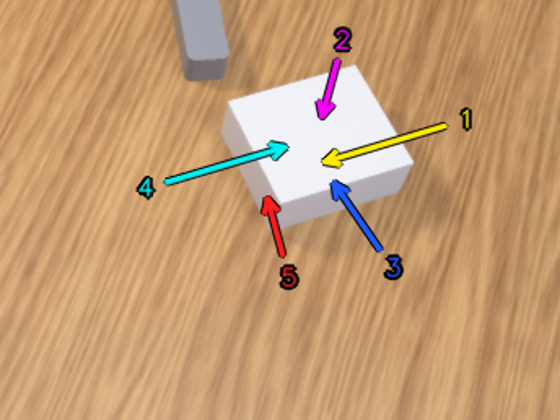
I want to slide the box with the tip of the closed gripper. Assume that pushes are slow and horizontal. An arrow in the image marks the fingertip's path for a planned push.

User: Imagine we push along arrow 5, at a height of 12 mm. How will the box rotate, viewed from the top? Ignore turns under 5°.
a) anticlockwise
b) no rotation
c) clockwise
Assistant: c
